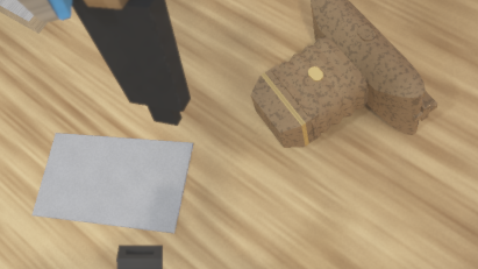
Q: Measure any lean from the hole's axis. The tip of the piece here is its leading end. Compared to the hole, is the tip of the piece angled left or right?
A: Right.

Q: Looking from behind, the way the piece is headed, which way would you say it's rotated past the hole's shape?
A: Clockwise.

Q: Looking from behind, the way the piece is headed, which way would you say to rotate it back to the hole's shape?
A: Counterclockwise.

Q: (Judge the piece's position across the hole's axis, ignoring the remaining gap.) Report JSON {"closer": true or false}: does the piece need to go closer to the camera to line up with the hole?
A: {"closer": true}

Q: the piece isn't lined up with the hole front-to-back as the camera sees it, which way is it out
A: back, away from the camera

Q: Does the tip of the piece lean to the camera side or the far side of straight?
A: It leans to the far side, by 29.9°.

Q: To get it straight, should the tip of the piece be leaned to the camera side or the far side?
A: Lean it 29.9° to the camera side.

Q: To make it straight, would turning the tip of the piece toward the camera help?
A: Yes

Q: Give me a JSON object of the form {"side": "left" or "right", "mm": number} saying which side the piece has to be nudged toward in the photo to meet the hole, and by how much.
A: {"side": "left", "mm": 6.4}

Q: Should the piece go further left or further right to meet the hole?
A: left

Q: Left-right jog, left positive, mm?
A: 6.4 mm
